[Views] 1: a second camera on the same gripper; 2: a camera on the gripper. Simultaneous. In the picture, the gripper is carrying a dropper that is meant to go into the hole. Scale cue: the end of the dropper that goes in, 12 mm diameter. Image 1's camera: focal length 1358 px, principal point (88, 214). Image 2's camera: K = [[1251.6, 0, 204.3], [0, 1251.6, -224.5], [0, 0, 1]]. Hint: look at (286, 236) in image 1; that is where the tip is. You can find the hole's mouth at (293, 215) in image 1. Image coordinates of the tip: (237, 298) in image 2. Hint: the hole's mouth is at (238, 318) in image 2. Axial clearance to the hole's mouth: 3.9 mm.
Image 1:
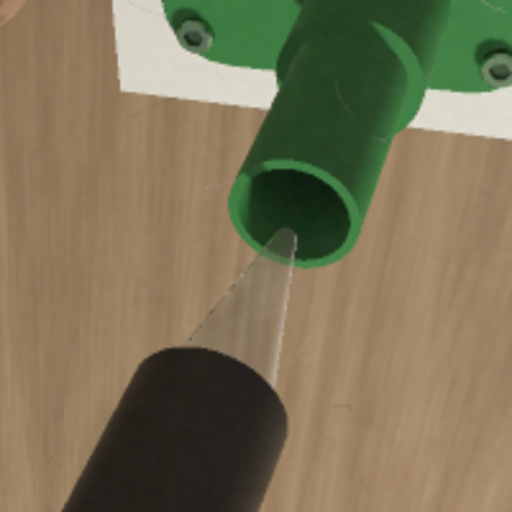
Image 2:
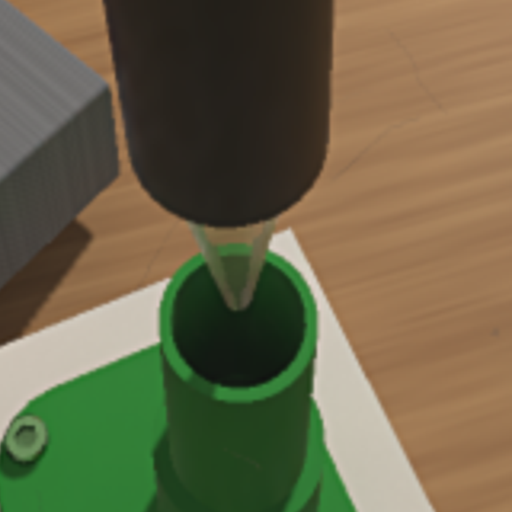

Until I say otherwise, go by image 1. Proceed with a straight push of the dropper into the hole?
Yes. It's lined up and straight, so slide it straight in.
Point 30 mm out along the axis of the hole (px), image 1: (219, 393)
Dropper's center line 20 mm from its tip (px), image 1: (236, 348)
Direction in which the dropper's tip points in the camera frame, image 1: [0.37, -0.57, 0.73]
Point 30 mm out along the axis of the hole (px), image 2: (237, 150)
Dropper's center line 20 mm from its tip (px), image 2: (231, 193)
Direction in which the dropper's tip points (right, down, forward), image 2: [0.05, 0.73, 0.68]
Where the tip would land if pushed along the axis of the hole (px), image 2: (238, 316)
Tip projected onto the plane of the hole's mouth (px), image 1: (295, 216)
